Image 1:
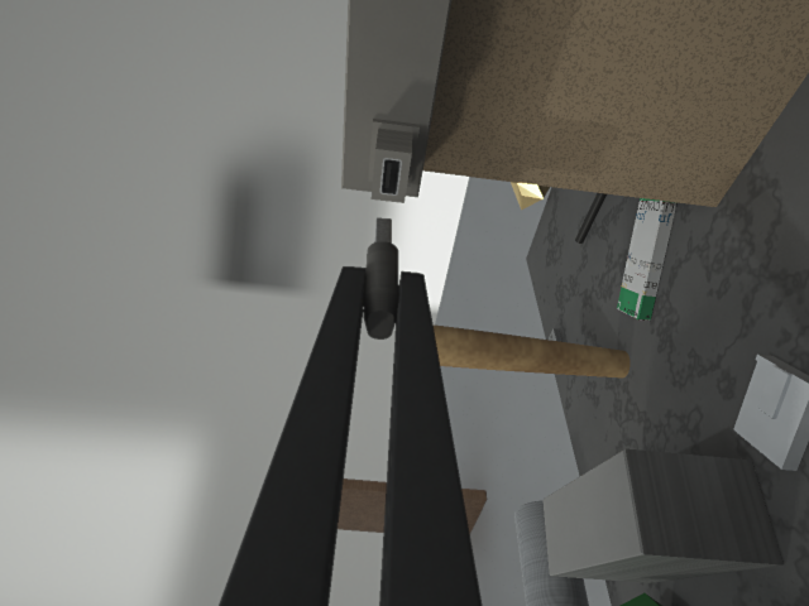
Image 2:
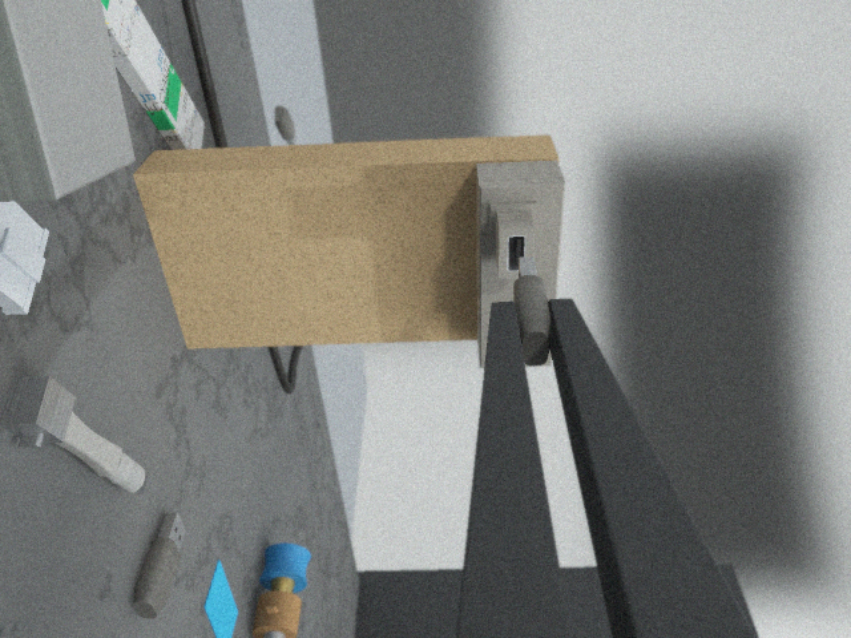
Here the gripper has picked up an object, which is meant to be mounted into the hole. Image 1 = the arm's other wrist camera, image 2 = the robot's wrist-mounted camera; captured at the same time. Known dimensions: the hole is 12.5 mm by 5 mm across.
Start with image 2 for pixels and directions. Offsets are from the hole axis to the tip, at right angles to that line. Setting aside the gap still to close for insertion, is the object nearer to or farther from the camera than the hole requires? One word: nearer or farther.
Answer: nearer

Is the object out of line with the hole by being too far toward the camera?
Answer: Yes

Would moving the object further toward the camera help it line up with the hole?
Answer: No

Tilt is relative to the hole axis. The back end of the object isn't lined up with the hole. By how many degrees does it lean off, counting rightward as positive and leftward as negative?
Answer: -2°

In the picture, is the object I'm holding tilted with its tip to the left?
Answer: No

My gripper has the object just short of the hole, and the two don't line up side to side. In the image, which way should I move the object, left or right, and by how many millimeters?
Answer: Left, 1.7 mm

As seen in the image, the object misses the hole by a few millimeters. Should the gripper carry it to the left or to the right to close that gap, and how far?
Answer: To the left, 1.7 mm

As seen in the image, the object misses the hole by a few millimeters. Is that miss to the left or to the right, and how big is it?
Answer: To the right, 1.7 mm
